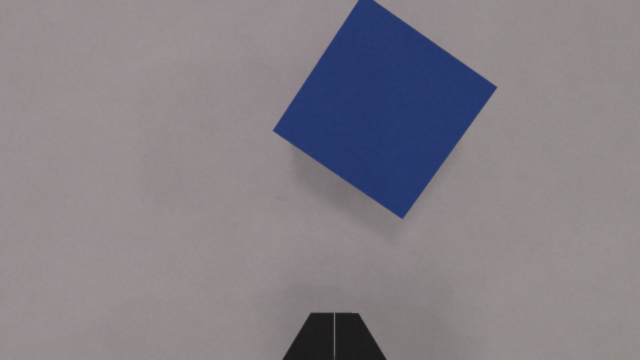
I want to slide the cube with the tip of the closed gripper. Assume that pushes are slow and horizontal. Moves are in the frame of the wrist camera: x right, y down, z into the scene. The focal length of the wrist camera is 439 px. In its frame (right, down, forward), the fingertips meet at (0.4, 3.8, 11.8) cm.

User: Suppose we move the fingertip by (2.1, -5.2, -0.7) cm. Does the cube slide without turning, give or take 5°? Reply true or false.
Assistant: false
